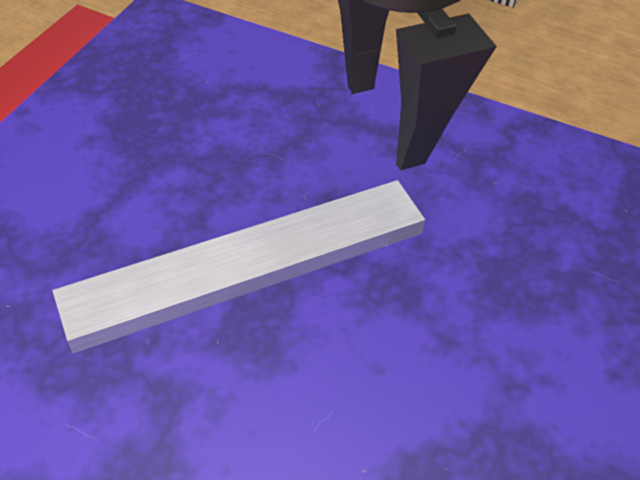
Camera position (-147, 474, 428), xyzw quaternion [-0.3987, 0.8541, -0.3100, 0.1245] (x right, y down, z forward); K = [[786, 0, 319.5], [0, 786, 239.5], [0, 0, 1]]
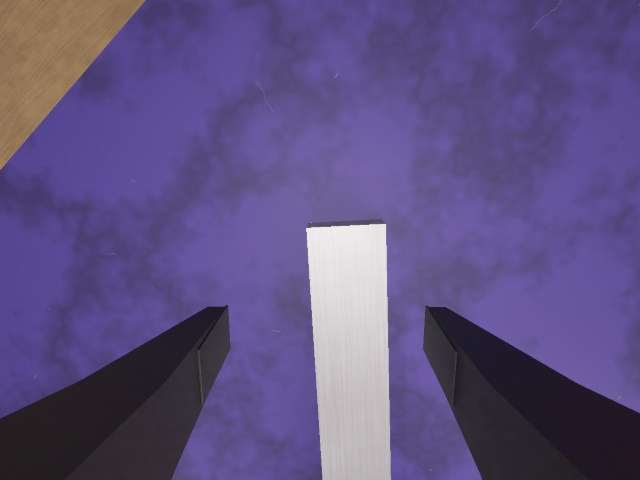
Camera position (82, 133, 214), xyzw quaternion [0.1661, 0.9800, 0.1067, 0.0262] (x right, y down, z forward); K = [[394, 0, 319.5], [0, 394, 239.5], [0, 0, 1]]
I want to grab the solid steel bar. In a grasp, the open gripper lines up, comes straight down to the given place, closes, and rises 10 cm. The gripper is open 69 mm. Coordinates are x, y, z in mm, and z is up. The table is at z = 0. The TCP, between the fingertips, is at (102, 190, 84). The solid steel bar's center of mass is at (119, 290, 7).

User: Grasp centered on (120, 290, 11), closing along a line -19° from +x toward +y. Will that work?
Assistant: Yes.
